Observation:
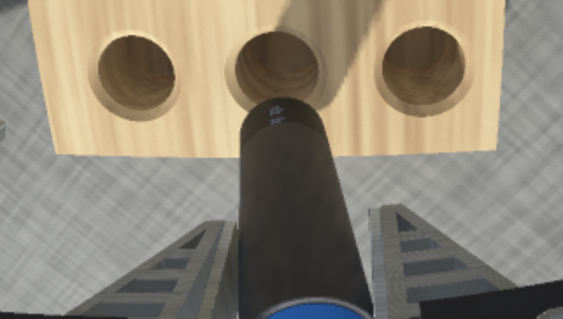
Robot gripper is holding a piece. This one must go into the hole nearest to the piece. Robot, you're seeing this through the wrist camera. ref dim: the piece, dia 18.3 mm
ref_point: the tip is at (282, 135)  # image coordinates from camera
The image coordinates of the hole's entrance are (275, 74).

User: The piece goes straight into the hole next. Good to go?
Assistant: Not yet. Tilt the piece's back end 8° to the left and 3° away from the viewer, pivoting on its tip. Shift the piece 4 mm to the left and 10 mm toward the viewer. Then push it straight in.
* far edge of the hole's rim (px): (268, 112)
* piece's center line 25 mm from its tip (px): (290, 195)
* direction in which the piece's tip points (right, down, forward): [-0.05, -0.25, 0.97]
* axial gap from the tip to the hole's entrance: 10 mm
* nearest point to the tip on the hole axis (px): (271, 91)
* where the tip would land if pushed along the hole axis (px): (286, 116)
